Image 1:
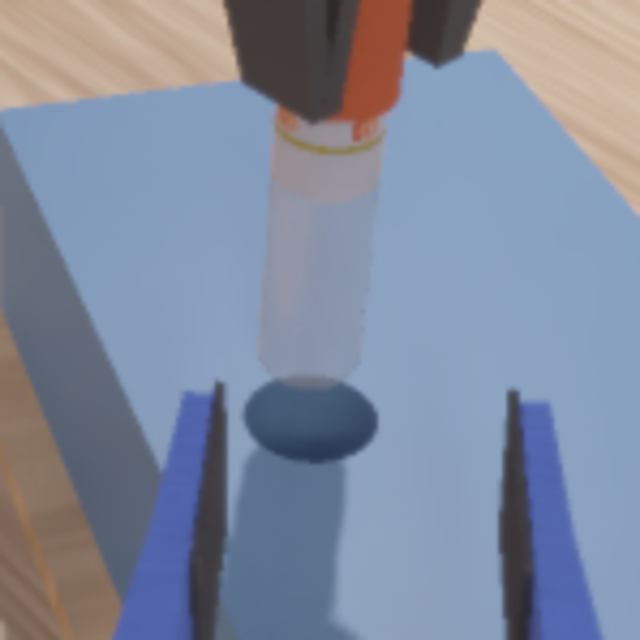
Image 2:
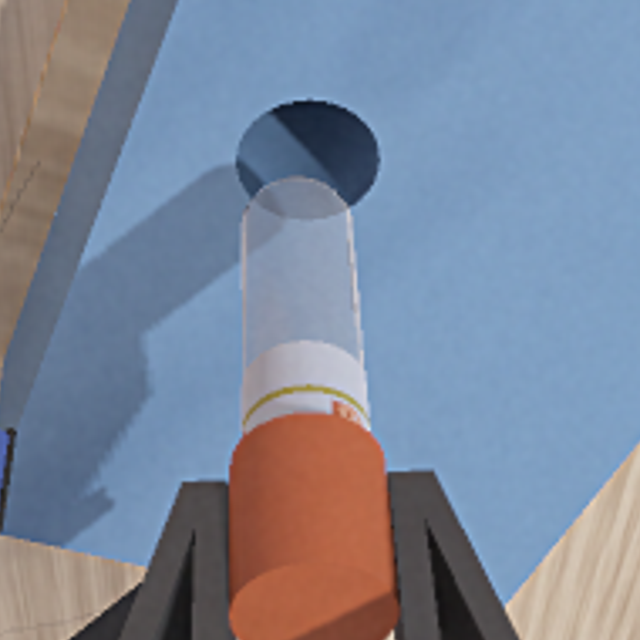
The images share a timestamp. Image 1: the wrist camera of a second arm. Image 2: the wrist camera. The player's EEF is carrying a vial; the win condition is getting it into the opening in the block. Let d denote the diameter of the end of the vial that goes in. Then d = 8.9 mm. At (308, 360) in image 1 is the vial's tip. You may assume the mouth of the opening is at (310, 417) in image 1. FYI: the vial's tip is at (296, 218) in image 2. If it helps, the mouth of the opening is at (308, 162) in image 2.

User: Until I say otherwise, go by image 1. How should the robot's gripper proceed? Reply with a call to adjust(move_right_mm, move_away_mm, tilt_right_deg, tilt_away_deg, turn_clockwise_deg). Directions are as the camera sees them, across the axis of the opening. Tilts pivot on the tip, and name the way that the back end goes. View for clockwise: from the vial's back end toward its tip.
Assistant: adjust(0.7, 1.0, 0, 0, 0)
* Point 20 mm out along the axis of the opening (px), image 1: (329, 233)
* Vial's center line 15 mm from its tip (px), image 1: (321, 216)
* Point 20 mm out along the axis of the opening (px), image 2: (317, 322)
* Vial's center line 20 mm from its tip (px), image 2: (304, 392)
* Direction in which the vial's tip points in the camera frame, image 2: [-0.05, -0.75, 0.66]
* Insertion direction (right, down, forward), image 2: [-0.05, -0.75, 0.66]
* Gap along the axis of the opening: 7.2 mm
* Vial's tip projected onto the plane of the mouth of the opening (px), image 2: (293, 164)
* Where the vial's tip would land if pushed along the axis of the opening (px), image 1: (302, 424)
